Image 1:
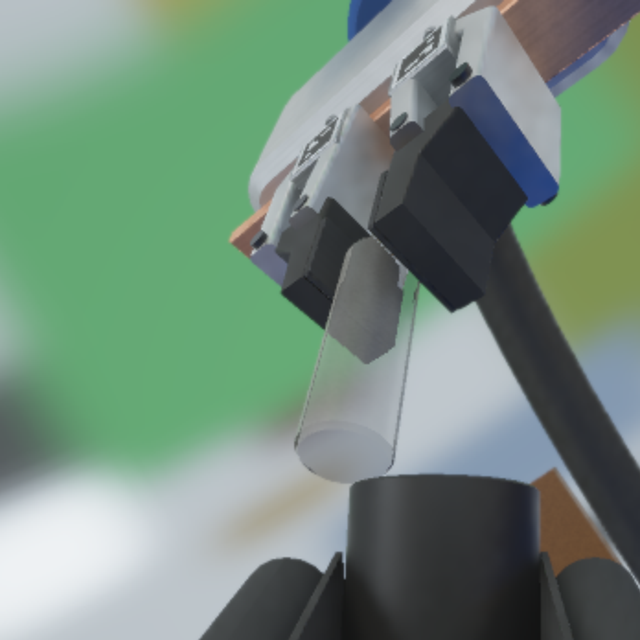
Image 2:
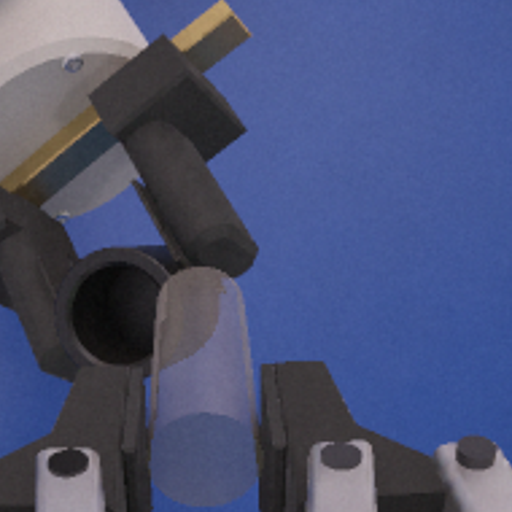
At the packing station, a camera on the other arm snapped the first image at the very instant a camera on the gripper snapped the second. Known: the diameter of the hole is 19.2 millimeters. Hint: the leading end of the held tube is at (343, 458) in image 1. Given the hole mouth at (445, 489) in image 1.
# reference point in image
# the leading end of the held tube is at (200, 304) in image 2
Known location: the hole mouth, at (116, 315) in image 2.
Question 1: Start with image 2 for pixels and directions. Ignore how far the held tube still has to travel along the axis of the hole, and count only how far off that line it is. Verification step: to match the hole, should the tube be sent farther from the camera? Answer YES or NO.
YES
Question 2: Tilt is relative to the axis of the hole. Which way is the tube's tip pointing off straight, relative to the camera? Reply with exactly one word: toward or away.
away
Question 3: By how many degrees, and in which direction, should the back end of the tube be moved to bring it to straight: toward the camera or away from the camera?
8°, away from the camera
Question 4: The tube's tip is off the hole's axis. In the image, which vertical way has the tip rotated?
Up
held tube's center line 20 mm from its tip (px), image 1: (362, 366)
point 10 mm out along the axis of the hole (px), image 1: (446, 419)
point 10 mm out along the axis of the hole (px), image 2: (97, 320)
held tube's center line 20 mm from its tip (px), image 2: (201, 359)
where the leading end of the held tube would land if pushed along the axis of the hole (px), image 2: (208, 301)
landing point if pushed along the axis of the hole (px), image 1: (341, 495)
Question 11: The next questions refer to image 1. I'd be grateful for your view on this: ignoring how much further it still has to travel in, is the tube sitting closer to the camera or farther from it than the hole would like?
farther
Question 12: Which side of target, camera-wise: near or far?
Far.
